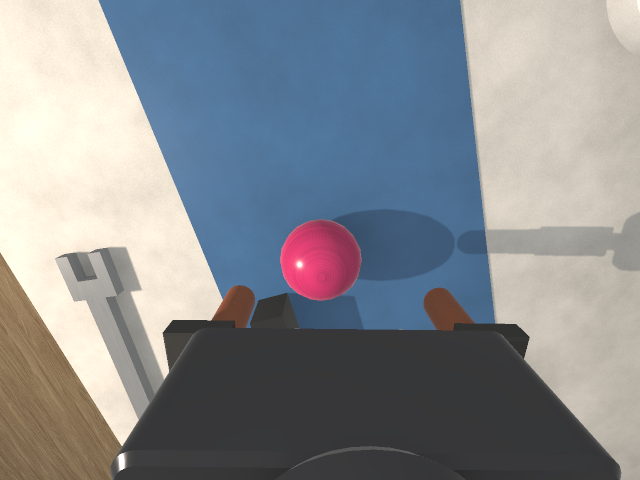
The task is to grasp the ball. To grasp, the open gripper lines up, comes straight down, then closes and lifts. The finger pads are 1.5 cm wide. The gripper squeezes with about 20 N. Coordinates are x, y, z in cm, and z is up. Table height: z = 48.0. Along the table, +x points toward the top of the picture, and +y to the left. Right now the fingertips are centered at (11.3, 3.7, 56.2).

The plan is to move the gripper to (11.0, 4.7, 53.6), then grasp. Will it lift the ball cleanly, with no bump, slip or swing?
No
